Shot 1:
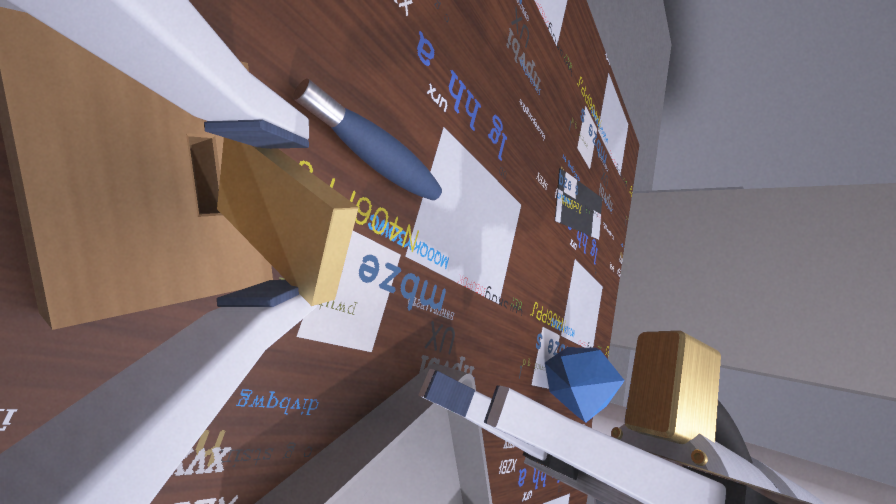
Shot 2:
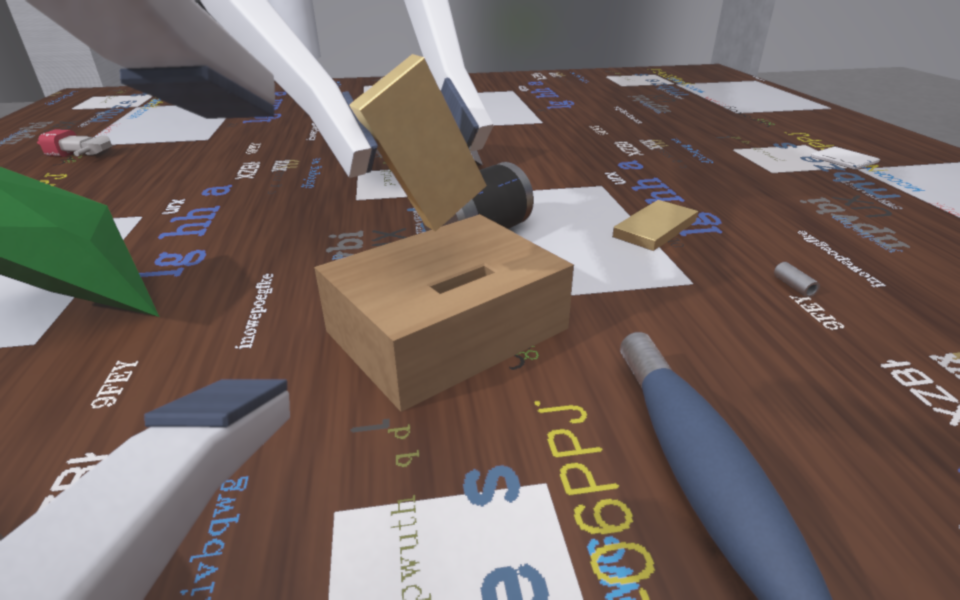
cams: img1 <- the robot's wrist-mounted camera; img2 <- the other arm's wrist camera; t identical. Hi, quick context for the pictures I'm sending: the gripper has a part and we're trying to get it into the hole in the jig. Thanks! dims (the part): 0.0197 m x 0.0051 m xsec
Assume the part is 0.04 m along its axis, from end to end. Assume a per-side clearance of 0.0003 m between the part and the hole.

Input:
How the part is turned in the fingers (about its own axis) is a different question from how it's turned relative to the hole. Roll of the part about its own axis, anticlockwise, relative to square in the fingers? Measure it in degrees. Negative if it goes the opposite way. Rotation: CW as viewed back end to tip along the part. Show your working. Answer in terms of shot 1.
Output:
Across its tip, its midline runs from [228, 208] to [237, 126]
Square in the fingers, that would run from [225, 208] to [239, 126]
So it's rolled about 3° anticlockwise
So: 3

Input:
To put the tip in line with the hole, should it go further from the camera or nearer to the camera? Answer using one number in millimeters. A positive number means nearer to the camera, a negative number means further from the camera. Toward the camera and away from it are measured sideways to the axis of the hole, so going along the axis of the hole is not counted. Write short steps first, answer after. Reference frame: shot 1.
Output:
Shot 1: tip at [232, 168], hole at [206, 175]
Shot 2: tip at [456, 205], hole at [463, 277]
Let g be the gap along the axis, d the offset away from shot 1's camera, and s the offset downward in shot 1
s ≈ -0.5 mm
In shot 1 it looks 5.3 mm out along the axis: 0.35 g + 0.94 d + 0.01 s = 5.3
In shot 2 it looks 20.0 mm out along the axis: 0.86 g - 0.34 d - 0.37 s = 20.0
Solving: g = 22.0 mm, d = -2.6 mm
So: -2.6

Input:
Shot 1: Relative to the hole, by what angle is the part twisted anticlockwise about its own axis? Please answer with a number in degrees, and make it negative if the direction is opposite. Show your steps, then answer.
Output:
Across its tip, its midline runs from [228, 208] to [237, 126]
Matched to the hole, that would run from [228, 208] to [236, 126]
So it's rolled about 1° clockwise
So: -1

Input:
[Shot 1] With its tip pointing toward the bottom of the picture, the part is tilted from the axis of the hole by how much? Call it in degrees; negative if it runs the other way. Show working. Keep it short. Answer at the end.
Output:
Tip at [232, 168]
30 mm back along its center line: [304, 231]
If it were straight, that would be at [305, 155]
The difference has a component of 75.9 px toward the bottom of the picture
At about 5.58 px/mm, that's 75.9 / 5.58 = 13.6 mm
Its back end leans asin(13.6 / 30) = 27° that way, so its tip points toward the top of the picture
So: -27
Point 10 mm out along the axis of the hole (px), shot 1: [222, 172]
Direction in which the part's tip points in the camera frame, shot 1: [-0.72, -0.50, 0.48]
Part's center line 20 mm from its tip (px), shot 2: [424, 149]
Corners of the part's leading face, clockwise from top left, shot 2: [425, 225], [475, 180], [486, 186], [435, 232]
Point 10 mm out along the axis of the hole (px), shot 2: [462, 247]
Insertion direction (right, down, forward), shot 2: [0.01, 0.84, 0.54]
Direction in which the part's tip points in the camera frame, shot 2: [0.37, 0.59, 0.72]
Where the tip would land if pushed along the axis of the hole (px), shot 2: [458, 274]
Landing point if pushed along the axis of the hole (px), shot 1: [196, 175]

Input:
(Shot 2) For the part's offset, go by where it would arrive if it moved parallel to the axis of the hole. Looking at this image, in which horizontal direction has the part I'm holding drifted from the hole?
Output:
To the left.

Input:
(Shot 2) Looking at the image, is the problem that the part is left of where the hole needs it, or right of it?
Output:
It's left of it.
